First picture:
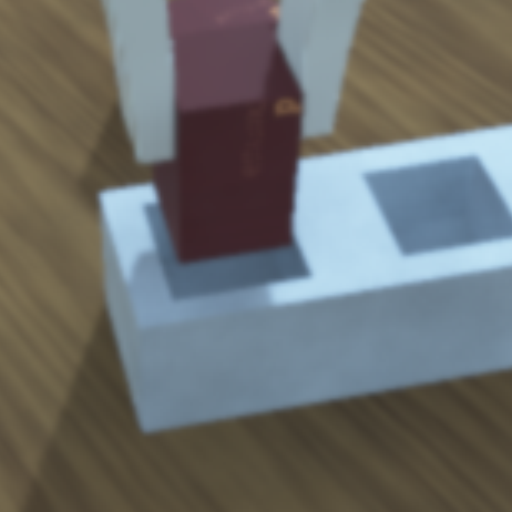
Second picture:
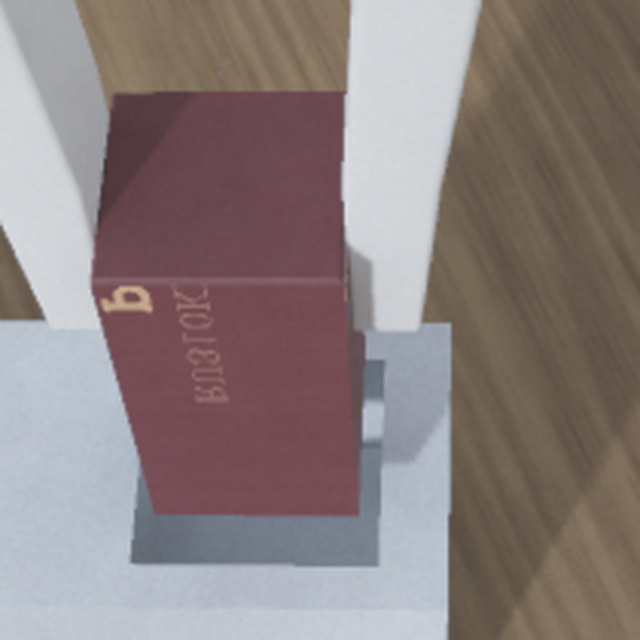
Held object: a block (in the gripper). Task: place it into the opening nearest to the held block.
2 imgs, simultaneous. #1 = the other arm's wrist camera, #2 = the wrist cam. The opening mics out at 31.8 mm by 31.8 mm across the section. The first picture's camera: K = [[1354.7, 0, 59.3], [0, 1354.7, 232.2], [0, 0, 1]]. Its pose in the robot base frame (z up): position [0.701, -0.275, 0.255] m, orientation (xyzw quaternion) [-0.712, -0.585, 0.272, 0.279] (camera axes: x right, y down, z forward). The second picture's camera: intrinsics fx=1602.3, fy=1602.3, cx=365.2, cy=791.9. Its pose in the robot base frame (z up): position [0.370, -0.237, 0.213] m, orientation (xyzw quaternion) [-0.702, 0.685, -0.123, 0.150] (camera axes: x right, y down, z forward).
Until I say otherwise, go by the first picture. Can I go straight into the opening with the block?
Yes. It's lined up and straight, so push it straight in.
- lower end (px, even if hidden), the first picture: x=220, y=217
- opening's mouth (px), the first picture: x=224, y=239
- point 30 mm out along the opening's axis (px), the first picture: x=228, y=139
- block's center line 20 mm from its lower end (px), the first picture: x=223, y=150
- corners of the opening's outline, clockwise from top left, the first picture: x=141, y=204, x=273, y=182, x=313, y=277, x=172, y=301
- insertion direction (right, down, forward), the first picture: [0.06, 0.71, 0.70]
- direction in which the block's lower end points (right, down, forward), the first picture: [0.06, 0.71, 0.70]
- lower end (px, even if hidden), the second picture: x=262, y=432
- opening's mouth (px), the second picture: x=260, y=459
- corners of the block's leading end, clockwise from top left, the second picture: x=174, y=353, x=361, y=353, x=355, y=515, x=159, y=513
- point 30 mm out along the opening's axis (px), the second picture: x=235, y=308
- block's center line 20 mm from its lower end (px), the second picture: x=246, y=329
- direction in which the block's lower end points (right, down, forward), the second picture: [0.03, 0.38, 0.92]
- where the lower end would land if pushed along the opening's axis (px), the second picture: x=267, y=462
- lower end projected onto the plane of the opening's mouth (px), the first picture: x=220, y=239
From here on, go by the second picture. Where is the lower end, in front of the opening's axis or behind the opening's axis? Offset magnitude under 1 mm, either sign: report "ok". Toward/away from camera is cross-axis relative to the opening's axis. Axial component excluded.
ok
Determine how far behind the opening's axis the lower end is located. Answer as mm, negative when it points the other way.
-0.6
